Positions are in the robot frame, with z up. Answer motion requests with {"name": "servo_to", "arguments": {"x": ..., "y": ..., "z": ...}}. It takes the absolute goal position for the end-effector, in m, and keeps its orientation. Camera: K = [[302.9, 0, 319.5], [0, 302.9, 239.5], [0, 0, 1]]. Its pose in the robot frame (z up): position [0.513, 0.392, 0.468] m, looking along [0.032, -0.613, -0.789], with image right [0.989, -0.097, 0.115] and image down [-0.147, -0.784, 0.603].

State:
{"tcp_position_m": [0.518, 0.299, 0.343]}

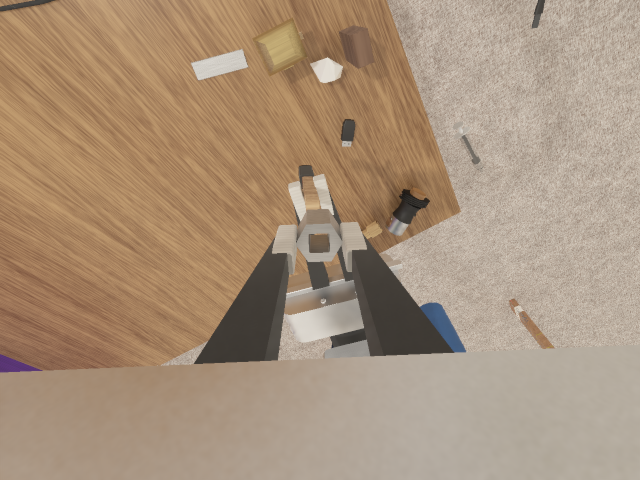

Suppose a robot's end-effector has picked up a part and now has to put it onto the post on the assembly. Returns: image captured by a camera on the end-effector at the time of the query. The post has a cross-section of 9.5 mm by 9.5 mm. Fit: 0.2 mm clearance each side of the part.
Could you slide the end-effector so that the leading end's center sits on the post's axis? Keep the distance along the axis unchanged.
{"name": "servo_to", "arguments": {"x": 0.518, "y": 0.294, "z": 0.344}}
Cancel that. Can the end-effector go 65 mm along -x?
{"name": "servo_to", "arguments": {"x": 0.453, "y": 0.299, "z": 0.343}}
